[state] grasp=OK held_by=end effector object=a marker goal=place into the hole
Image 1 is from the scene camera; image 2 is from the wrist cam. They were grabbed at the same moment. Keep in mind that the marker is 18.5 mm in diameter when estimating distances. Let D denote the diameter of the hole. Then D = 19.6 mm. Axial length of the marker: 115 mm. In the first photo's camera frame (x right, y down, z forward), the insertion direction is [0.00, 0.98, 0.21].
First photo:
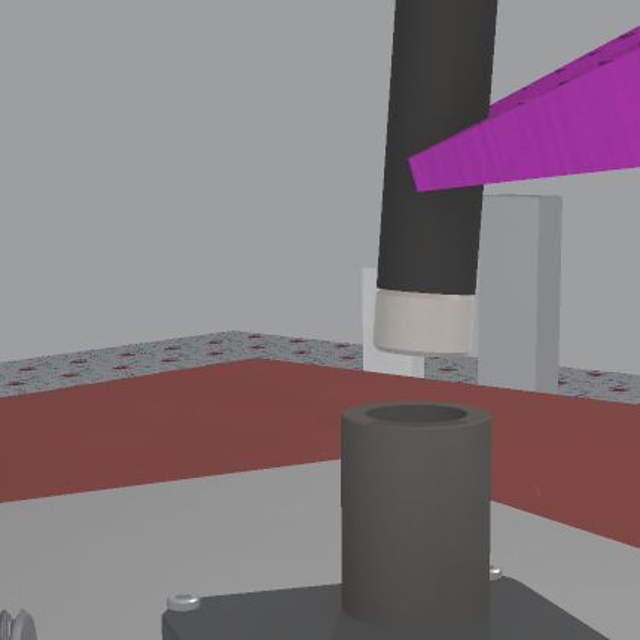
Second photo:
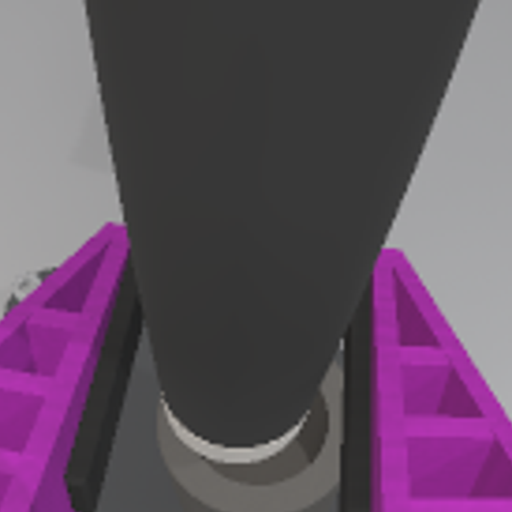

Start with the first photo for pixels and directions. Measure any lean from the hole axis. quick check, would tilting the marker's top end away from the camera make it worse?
yes
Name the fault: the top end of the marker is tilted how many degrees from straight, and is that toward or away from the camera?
3.0 degrees away from the camera
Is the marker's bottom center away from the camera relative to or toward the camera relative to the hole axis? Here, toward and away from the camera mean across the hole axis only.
Toward
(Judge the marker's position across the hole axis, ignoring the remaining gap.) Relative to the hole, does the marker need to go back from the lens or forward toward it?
Back from the lens, 2.9 mm.
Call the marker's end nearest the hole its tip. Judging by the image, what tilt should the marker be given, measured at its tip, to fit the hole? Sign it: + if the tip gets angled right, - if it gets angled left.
3.8°
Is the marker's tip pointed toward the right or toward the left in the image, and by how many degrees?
Toward the left, 3.8°
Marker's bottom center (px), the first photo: [421, 352]
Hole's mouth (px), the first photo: [416, 413]
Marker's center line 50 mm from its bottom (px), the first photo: [441, 79]
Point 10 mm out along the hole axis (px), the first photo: [416, 361]
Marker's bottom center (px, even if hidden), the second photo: [236, 395]
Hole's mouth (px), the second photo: [258, 419]
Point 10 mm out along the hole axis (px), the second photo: [260, 398]
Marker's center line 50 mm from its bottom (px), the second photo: [253, 235]
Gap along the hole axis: 12.1 mm
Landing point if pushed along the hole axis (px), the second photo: [237, 421]
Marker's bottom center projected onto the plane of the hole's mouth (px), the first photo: [421, 416]
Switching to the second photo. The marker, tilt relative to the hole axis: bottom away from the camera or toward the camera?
Away
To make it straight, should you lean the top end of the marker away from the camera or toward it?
away
